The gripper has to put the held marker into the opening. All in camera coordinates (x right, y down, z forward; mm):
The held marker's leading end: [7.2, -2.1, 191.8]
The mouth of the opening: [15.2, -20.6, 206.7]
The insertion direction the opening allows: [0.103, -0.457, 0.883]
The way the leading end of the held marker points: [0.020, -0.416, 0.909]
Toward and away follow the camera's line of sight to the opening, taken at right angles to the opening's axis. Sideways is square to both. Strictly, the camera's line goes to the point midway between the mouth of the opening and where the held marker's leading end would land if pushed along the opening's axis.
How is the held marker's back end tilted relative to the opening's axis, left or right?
right

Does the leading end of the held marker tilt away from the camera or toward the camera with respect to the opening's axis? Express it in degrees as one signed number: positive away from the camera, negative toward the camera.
3

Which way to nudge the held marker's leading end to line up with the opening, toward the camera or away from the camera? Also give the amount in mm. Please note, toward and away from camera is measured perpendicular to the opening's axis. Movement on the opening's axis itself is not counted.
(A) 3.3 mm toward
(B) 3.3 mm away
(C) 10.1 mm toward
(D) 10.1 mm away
C

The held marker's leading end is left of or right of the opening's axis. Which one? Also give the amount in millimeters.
left, 4.8 mm
